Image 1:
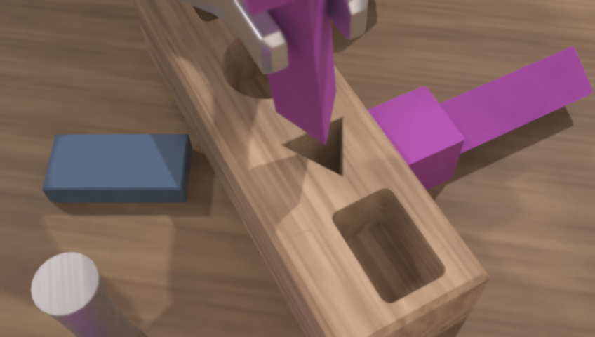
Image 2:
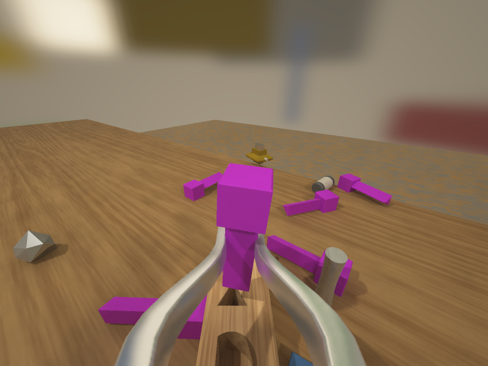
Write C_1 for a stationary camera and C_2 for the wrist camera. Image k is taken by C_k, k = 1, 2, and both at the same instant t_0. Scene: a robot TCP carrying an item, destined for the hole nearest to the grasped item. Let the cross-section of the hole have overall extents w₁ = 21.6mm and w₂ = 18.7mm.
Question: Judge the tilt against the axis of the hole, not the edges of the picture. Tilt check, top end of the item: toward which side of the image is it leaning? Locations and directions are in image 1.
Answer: Left
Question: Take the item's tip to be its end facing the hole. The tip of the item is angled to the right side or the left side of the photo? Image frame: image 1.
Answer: It is angled to the right side.
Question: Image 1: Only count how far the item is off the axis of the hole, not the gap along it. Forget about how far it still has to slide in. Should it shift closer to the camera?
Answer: No
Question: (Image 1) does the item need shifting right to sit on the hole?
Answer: yes
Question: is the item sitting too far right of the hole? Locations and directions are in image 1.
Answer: no
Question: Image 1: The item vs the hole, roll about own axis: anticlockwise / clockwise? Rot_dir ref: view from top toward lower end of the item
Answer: Clockwise
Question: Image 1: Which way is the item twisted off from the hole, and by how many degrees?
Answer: Clockwise, 9°
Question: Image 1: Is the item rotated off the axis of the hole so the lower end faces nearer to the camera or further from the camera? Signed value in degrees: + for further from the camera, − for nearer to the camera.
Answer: 1
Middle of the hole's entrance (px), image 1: [322, 145]
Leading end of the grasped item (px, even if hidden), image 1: [312, 118]
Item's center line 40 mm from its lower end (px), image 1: [299, 21]
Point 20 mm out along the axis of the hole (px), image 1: [322, 106]
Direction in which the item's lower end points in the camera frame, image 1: [0.10, 0.50, 0.86]
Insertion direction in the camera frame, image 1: [0.02, 0.52, 0.85]
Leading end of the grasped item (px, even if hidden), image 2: [236, 283]
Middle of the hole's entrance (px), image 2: [232, 296]
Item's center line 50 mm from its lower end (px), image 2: [242, 228]
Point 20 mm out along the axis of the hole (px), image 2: [232, 279]
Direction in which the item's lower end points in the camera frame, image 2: [-0.08, 0.88, 0.46]
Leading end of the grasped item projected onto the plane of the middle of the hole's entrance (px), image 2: [236, 297]
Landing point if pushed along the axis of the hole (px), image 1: [313, 148]
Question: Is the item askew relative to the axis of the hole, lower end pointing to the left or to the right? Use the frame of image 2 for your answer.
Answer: Left
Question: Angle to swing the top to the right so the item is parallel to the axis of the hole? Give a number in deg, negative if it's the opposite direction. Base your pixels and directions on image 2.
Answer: -4
